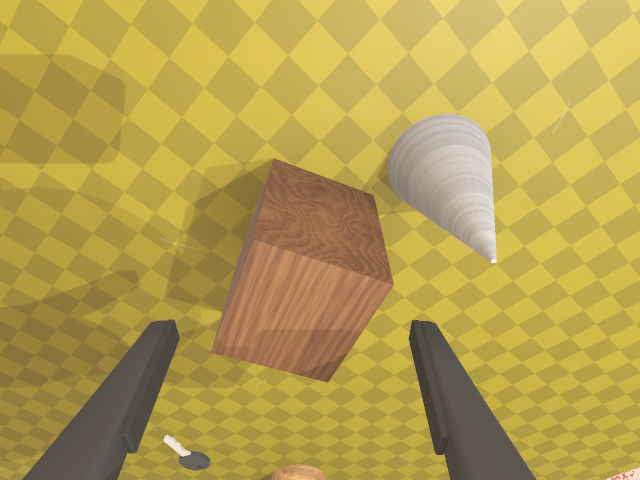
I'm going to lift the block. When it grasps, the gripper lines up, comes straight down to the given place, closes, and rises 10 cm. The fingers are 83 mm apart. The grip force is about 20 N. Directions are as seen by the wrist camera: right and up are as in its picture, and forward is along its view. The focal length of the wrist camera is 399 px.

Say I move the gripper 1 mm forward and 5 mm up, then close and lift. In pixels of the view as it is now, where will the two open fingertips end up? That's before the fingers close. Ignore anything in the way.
(177, 312) and (408, 313)

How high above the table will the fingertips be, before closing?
55 mm

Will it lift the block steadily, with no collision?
Yes.
